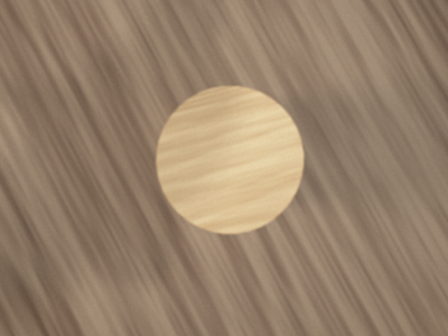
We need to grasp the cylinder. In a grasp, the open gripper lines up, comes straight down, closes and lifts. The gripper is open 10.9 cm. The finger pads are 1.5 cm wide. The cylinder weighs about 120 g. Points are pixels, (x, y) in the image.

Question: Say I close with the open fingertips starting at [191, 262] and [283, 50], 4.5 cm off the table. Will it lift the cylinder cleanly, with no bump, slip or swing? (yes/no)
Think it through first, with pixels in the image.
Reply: Way in: clear.
The fingers overlap it by 2.8 cm from their tips.
Width at the pads: 5.9 cm
Once gripped, the pads press on it head-on.
Weight: about 120 g
Center of mass: [237, 155], 0.1 cm horizontally from the middle of where it's gripped
The pads can hold that.
Answer: yes
